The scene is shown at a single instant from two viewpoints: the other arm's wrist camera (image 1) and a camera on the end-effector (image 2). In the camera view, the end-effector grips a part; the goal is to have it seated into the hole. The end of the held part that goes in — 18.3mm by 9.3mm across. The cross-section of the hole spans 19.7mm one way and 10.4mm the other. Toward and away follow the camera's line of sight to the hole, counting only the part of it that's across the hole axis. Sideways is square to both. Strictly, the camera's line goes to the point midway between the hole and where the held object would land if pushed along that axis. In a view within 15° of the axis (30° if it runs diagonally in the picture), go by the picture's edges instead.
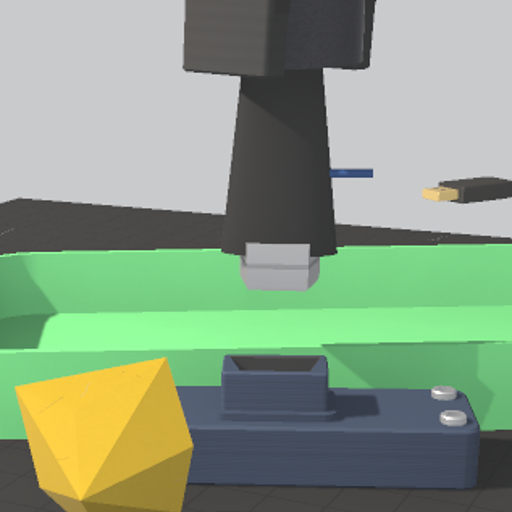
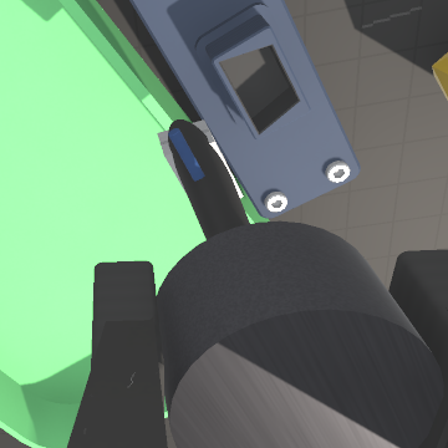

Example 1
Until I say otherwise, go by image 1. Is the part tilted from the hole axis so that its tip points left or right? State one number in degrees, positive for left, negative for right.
0.0

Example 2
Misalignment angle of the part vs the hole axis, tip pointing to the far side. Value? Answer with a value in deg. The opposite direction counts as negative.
+2.6

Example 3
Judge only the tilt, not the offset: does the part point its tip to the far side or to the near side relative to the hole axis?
Far side

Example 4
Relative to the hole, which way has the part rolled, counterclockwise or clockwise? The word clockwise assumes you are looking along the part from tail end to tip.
Clockwise

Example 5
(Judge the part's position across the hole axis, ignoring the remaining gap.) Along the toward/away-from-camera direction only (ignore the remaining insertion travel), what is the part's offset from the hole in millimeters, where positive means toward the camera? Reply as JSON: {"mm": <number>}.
{"mm": -18}

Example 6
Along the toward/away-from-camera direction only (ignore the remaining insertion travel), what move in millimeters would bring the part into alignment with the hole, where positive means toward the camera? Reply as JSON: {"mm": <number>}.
{"mm": 18}
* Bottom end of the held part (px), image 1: [278, 285]
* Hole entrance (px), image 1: [275, 363]
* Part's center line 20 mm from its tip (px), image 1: [279, 197]
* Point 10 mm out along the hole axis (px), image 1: [275, 319]
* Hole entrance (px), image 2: [262, 86]
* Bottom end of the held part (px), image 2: [196, 155]
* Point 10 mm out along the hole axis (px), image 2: [274, 106]
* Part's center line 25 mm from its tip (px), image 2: [224, 222]
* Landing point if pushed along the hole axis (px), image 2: [187, 127]
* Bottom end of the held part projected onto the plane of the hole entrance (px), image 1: [277, 340]
